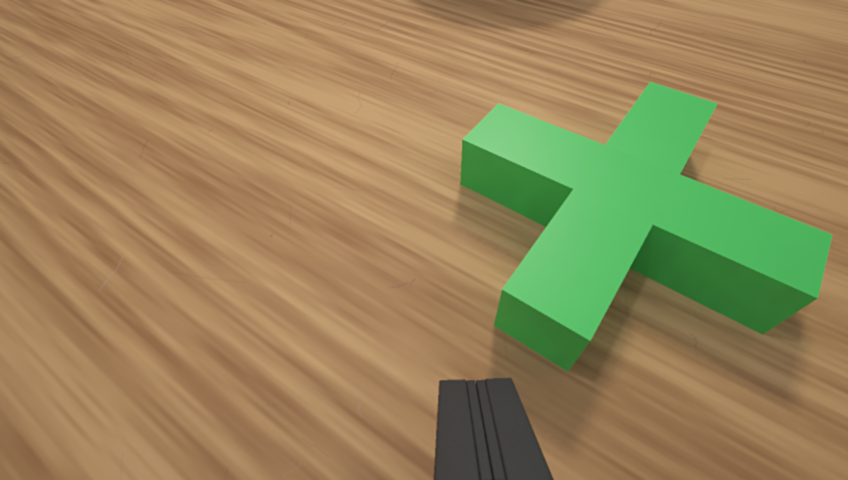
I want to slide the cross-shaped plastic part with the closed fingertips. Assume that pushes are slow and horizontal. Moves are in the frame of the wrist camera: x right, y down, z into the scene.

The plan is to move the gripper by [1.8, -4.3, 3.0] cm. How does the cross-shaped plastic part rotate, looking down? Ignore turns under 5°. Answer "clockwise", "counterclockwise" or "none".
clockwise
